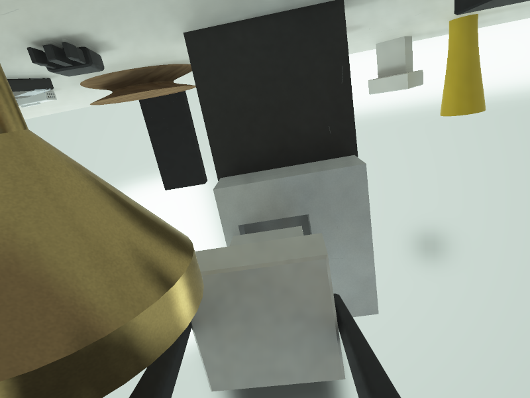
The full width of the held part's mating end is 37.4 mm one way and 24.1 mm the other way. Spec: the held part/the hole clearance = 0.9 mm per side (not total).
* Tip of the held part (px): [271, 251]
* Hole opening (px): [277, 241]
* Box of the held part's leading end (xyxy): [233, 225, 308, 274]
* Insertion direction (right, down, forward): [0.03, -0.31, 0.95]
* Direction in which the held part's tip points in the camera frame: [0.06, -0.30, 0.95]
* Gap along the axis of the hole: 5.7 mm
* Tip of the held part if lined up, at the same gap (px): [277, 245]
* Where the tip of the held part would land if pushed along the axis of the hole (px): [271, 246]
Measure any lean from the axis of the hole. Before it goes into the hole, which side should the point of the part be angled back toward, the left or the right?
It should be angled back toward the left.
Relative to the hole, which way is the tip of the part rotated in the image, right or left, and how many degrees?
Right, 2 degrees
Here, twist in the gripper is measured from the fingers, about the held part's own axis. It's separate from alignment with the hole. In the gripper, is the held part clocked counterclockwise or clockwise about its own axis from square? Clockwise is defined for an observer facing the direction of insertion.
Counterclockwise
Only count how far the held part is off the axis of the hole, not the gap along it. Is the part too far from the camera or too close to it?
Too far from the camera, by 3.3 mm.
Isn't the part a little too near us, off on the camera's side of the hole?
No
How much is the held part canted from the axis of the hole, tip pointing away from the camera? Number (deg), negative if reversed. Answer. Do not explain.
+1
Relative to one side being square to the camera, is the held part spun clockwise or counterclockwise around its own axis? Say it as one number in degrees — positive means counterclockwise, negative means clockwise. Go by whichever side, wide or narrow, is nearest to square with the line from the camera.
+15
